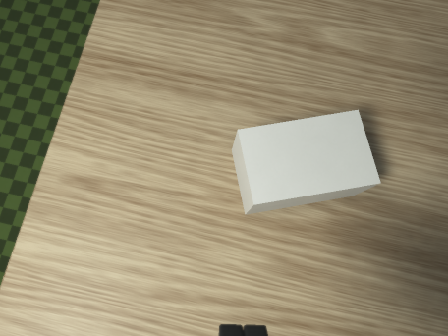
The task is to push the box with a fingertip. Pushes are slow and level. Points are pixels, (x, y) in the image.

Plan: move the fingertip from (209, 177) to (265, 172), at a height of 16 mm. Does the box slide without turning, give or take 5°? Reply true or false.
true
